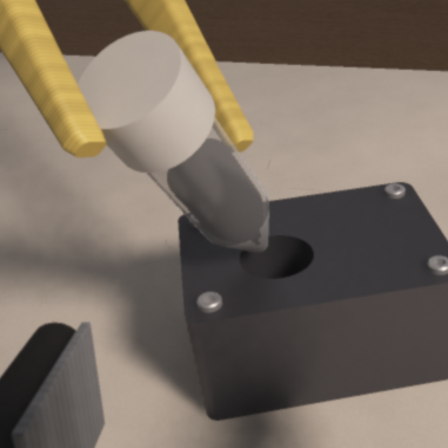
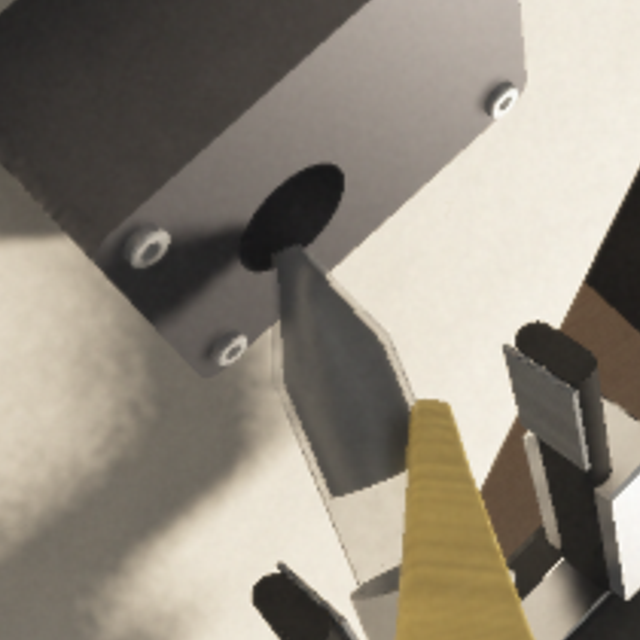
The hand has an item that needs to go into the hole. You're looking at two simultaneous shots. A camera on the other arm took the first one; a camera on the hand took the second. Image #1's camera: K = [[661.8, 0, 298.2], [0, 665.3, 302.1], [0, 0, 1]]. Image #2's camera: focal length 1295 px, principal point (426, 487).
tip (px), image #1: (260, 244)
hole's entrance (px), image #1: (276, 256)
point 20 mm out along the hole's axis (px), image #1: (268, 177)
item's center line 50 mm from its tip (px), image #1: (143, 99)
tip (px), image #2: (286, 250)
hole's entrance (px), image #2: (292, 218)
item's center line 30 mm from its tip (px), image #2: (379, 473)
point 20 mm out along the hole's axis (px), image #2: (399, 325)
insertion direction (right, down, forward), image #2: [-0.67, -0.70, 0.25]
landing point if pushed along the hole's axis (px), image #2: (270, 233)
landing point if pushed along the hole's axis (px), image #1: (261, 256)
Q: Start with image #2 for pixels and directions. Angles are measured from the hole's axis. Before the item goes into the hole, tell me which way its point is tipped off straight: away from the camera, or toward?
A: Toward
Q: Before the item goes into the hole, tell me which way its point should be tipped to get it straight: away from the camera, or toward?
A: Away
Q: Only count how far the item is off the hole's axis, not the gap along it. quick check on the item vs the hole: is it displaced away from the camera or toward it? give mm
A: toward the camera, 1 mm
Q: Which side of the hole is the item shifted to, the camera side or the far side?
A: The camera side, 1 mm.
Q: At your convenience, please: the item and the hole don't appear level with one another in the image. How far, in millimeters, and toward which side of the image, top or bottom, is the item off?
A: Toward the bottom, 3 mm
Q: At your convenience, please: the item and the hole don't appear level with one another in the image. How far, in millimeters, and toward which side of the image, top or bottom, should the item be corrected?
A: Toward the top, 3 mm
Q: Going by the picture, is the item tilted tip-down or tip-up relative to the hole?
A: tip-up
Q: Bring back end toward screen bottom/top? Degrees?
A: Toward screen top, 23°
